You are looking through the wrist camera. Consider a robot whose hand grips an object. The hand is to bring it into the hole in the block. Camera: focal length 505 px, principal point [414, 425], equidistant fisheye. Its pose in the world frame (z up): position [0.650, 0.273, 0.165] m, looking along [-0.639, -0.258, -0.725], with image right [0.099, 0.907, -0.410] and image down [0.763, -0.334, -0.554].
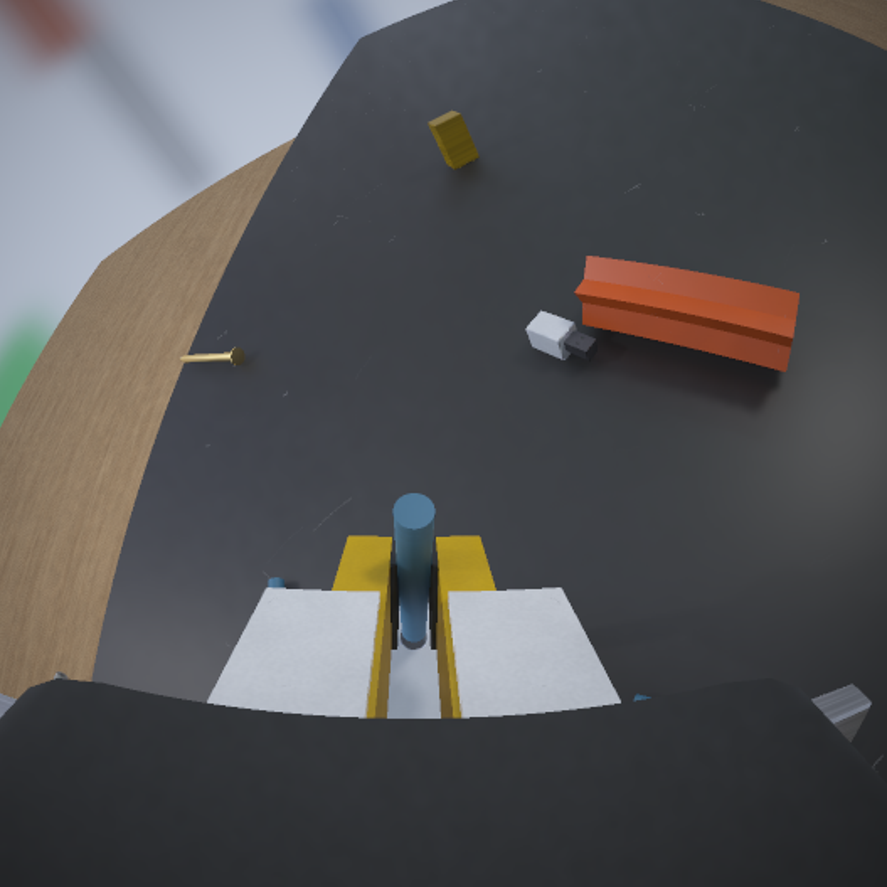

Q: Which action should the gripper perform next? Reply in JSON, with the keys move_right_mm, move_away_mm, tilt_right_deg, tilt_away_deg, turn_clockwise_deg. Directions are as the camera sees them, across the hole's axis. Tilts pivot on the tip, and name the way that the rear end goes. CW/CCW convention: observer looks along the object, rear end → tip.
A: {"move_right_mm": 0.0, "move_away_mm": 0.3, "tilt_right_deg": 0, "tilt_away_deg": 0, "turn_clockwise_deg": 0}

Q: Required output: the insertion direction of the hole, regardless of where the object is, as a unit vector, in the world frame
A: [0.00, -0.41, -0.91]

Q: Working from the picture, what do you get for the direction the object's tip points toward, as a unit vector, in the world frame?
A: [0.01, -0.41, -0.91]

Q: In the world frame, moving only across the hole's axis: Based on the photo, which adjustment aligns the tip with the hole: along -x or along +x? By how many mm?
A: 0.3 mm -x
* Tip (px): [413, 630]
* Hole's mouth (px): [414, 636]
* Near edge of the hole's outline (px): [414, 649]
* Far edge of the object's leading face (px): [413, 619]
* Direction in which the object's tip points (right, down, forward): [0.00, 0.65, 0.76]
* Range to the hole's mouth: 15.8 cm
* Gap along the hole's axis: 7.2 mm
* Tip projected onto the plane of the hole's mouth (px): [413, 637]
